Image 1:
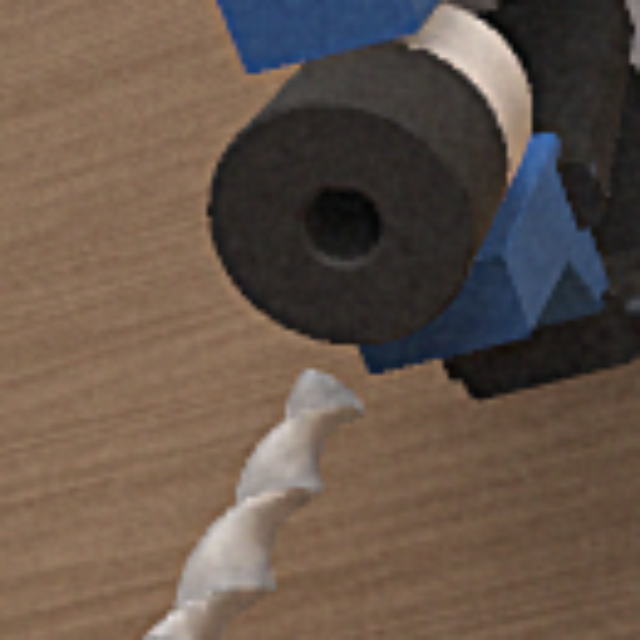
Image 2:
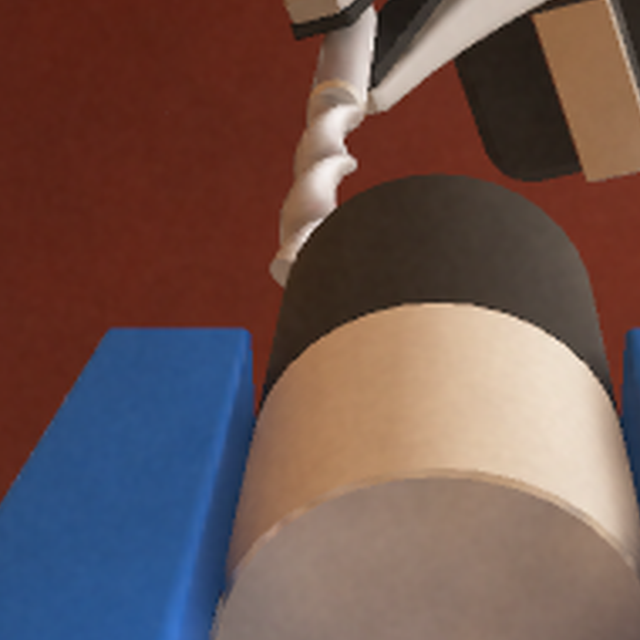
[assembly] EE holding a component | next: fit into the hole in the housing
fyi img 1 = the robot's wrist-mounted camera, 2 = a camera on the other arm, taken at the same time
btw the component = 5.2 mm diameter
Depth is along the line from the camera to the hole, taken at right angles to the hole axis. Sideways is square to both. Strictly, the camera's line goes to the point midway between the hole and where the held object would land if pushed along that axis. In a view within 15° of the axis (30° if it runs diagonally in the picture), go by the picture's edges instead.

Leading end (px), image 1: (332,394)
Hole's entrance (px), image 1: (341,226)
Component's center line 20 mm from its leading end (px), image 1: (261,521)
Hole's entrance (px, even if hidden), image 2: (437,317)
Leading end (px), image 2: (303,283)
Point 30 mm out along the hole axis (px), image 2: (437,153)
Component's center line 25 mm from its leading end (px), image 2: (326,157)
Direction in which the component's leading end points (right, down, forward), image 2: [0.00, 0.39, -0.92]
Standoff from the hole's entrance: 9.6 mm
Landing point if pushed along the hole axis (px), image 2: (291,346)
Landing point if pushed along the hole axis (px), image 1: (360,344)
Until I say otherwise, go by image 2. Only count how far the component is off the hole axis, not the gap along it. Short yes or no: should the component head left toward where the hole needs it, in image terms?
No
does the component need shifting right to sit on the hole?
yes
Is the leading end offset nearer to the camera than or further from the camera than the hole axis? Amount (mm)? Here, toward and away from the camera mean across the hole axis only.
3.0 mm further
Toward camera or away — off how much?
3.0 mm away from the camera.
